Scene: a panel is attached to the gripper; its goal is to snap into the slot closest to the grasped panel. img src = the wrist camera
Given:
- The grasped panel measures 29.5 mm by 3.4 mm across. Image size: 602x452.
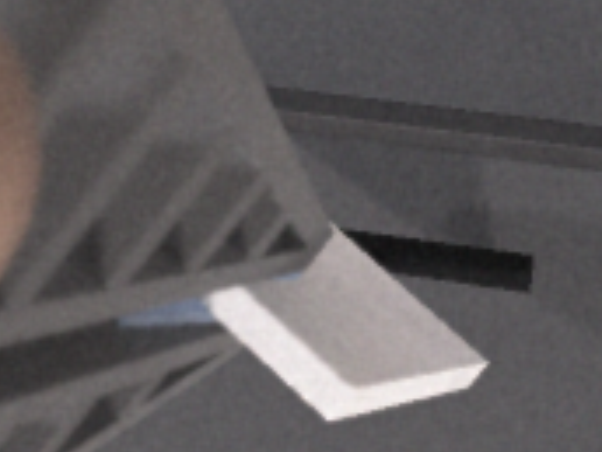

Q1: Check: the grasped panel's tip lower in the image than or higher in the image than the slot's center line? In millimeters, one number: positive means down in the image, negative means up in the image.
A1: 1.9

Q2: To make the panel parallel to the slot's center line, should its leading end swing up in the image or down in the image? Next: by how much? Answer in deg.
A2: up, 6°

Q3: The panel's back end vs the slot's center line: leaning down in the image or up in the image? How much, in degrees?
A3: up, 6°

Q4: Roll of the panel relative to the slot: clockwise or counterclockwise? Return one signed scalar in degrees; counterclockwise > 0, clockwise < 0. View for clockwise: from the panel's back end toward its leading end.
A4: -32

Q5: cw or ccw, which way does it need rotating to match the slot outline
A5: ccw

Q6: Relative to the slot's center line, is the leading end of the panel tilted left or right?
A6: right
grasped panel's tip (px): (376,283)
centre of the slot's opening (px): (399,255)
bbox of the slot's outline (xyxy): [268, 218, 534, 293]
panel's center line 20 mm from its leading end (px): (318,284)
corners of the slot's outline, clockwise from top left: (272,218), (534,255), (529,293), (268,256)
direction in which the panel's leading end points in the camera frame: [0.32, 0.00, 0.95]
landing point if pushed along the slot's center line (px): (398,272)
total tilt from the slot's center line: 7°
